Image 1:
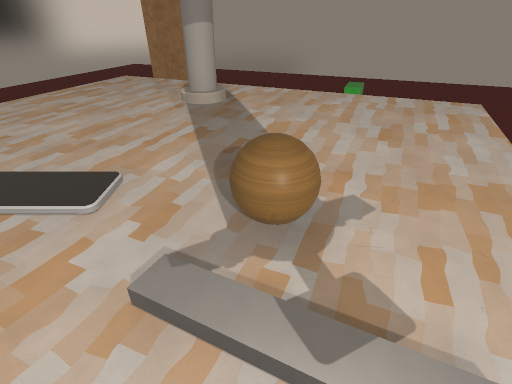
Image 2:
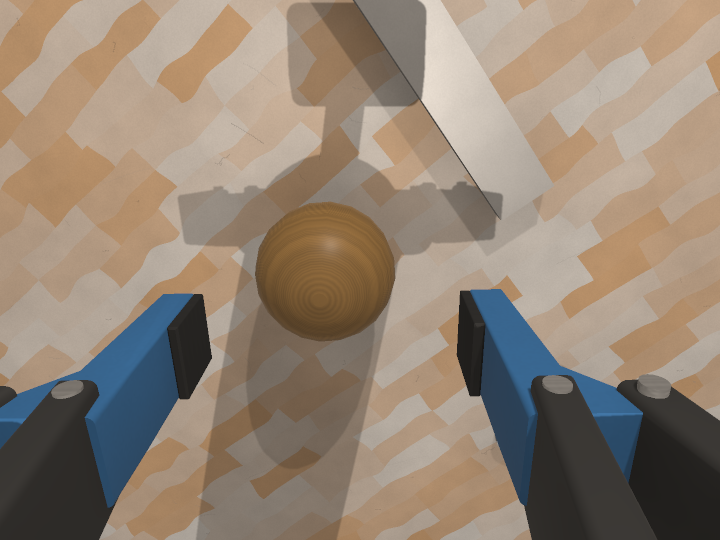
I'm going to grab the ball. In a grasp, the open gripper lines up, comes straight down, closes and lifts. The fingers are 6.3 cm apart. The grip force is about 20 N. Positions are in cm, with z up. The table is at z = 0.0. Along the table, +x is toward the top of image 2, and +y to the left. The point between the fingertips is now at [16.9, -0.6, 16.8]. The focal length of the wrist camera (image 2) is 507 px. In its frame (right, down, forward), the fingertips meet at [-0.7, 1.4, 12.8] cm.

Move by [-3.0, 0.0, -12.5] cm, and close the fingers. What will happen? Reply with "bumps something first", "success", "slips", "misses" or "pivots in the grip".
bumps something first
